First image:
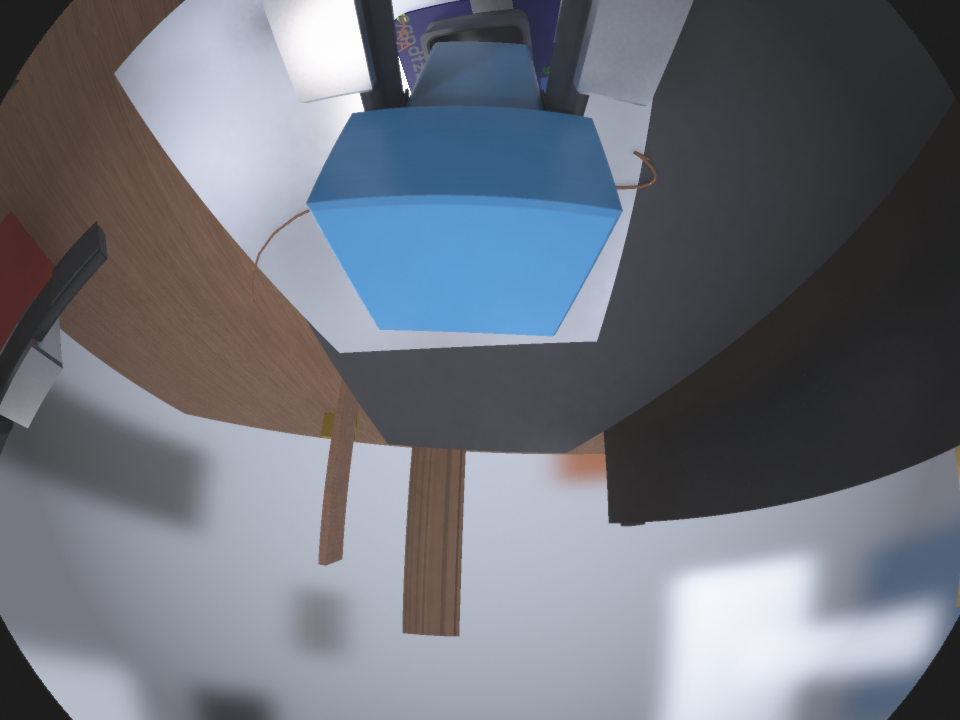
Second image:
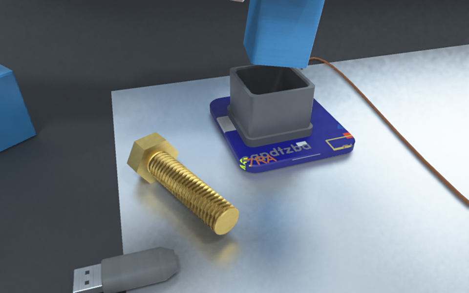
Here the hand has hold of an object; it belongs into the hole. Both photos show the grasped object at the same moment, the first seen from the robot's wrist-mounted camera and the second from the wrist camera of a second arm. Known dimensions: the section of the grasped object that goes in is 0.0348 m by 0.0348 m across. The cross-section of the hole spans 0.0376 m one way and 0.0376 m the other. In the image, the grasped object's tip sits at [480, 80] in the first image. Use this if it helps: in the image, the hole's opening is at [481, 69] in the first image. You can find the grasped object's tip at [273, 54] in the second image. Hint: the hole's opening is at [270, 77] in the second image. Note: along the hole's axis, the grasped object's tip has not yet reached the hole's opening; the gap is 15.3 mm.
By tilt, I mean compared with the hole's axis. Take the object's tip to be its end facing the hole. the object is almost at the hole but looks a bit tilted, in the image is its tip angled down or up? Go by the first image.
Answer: its tip is angled up.
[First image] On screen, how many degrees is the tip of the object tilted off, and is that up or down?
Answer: 8°, up
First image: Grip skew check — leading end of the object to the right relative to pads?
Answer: yes
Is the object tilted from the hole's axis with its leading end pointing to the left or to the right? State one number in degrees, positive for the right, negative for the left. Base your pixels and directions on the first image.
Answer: 0
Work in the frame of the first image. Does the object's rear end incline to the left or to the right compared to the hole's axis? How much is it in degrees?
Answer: 0 degrees
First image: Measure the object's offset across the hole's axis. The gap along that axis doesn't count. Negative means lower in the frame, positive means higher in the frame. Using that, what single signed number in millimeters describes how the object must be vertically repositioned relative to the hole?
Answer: +1.0 mm
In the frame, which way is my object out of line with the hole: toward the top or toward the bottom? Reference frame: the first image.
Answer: bottom
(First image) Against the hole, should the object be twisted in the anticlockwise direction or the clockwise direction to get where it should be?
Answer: anticlockwise
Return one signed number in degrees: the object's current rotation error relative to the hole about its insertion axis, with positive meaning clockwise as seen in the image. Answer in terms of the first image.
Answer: 11
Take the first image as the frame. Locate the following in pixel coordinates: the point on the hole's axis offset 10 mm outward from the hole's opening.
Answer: [481, 75]
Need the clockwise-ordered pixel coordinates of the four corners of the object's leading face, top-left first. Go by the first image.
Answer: [432, 42], [530, 45], [521, 118], [437, 115]
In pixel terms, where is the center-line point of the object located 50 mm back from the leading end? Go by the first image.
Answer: [473, 149]
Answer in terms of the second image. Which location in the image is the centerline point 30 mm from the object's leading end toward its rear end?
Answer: [284, 5]
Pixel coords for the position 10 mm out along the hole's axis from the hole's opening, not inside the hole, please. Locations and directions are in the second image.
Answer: [271, 62]
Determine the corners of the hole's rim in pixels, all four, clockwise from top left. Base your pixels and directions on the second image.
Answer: [234, 69], [285, 62], [310, 85], [253, 94]
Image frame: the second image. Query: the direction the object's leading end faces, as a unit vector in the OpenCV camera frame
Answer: [-0.14, 0.81, 0.58]
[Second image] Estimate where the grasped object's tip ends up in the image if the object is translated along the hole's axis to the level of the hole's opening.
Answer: [272, 77]
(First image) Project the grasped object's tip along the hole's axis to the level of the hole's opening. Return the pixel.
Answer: [481, 71]
